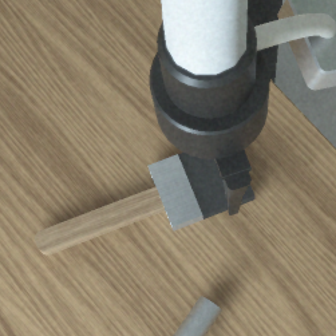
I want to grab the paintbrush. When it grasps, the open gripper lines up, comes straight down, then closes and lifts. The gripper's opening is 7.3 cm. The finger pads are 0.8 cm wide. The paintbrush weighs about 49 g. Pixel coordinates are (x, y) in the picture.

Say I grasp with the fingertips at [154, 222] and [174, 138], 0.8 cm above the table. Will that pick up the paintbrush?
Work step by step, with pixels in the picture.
Way in: clear.
The fingers overlap it by 0.5 cm from their tips.
Width at the pads: 4.7 cm
Once gripped, the pads press on it about 25° from head-on.
Weight: about 49 g
Center of mass: [164, 196], 0.7 cm horizontally from the middle of where it's gripped
The pads can hold that.
Answer: Yes
